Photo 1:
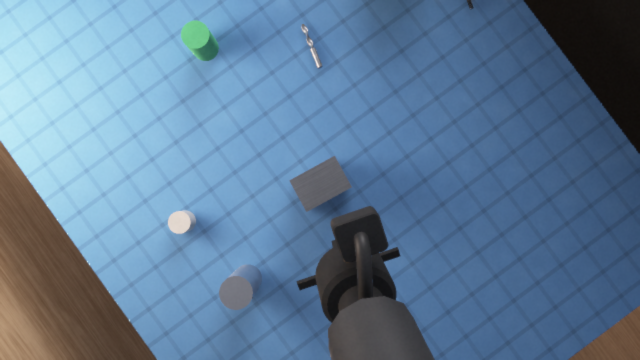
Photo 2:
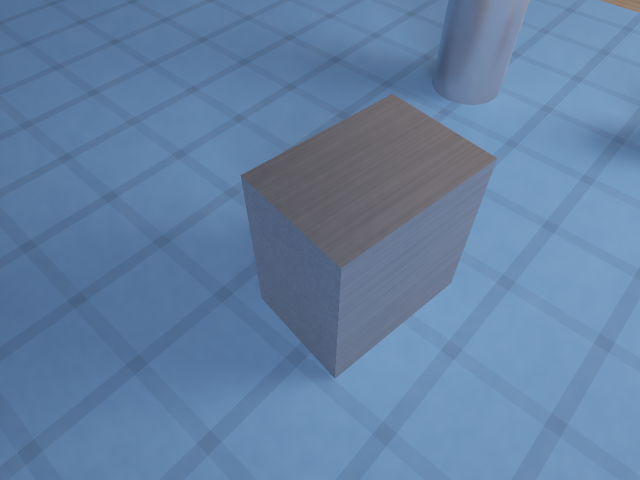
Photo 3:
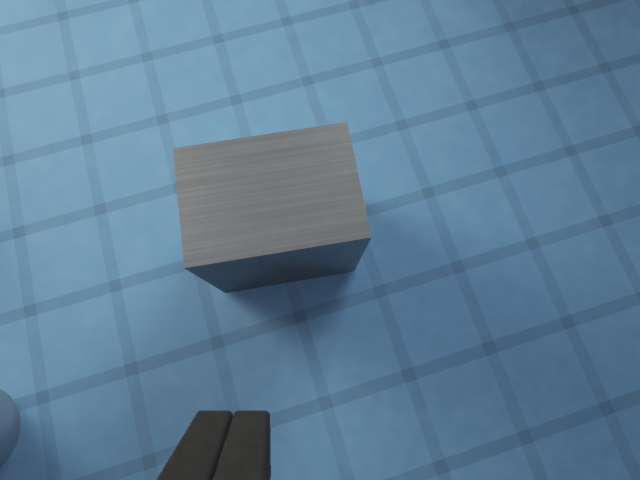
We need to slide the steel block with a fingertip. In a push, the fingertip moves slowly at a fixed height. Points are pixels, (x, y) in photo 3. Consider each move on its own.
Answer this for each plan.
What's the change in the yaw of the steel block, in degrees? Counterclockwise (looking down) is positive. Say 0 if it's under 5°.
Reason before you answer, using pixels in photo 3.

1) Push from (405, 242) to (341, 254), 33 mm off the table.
Center of mass: (277, 219)
Looking along the push, its line passes 20 mm left of the center of mass.
Pushing on the left turns it clockwise.
Answer: -25

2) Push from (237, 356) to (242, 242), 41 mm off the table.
Center of mass: (277, 219)
Looking along the push, its line passes 14 mm left of the center of mass.
Pushing on the left turns it clockwise.
Answer: -21

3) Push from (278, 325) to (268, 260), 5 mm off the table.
Center of mass: (277, 219)
Looking along the push, its line passes 9 mm left of the center of mass.
Pushing on the left turns it clockwise.
Answer: -15
